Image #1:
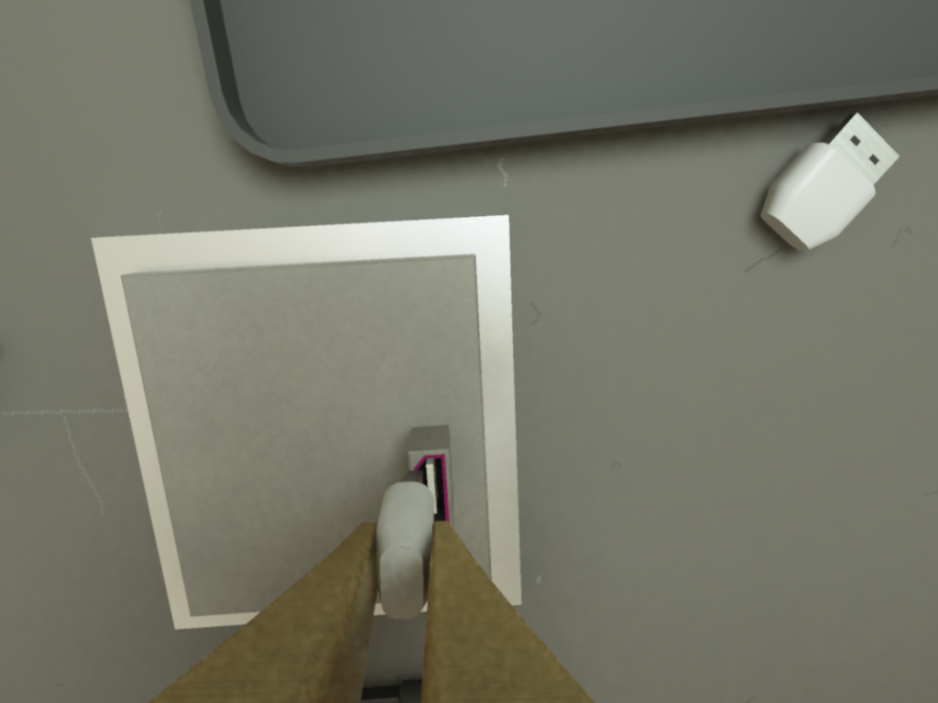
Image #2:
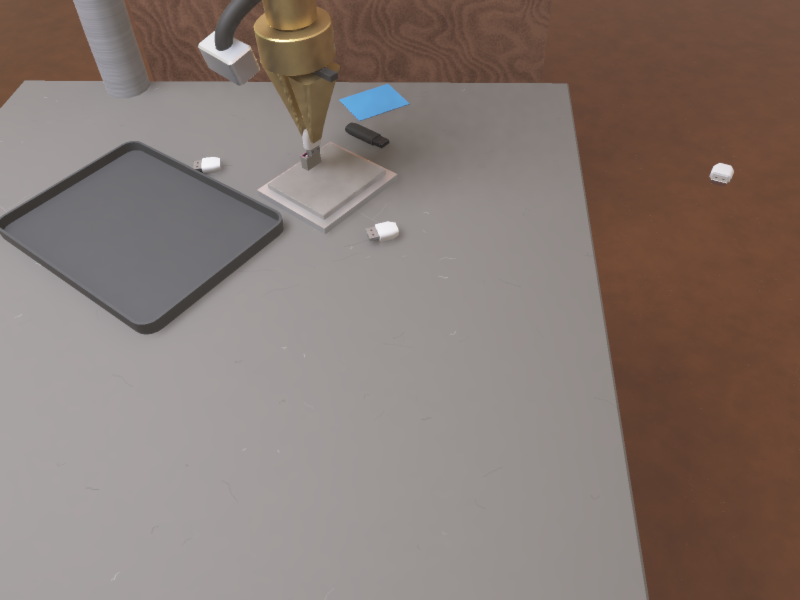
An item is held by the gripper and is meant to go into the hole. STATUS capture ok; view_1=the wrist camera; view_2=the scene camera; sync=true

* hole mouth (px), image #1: (431, 491)
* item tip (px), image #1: (412, 501)
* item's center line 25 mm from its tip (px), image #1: (402, 577)
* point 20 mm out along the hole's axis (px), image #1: (428, 547)
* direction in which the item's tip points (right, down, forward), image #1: [-0.04, -0.23, 0.97]
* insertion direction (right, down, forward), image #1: [-0.04, -0.24, 0.97]
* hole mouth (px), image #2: (309, 152)
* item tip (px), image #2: (314, 153)
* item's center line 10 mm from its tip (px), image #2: (312, 144)
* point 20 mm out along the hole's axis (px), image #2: (306, 134)
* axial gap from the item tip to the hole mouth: 0.2 mm
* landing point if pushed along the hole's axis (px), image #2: (314, 153)
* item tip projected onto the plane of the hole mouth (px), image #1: (412, 500)
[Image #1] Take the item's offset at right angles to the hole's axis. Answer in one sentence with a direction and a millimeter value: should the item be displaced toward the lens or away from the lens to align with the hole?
It should be displaced 2.5 mm toward the lens.
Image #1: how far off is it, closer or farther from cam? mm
farther, 2.5 mm
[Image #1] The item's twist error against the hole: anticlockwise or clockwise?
The twist error is clockwise.
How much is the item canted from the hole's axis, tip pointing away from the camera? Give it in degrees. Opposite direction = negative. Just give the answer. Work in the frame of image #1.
1
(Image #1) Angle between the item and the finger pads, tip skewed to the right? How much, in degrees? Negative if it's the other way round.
0
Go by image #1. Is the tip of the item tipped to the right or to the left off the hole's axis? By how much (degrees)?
0 degrees
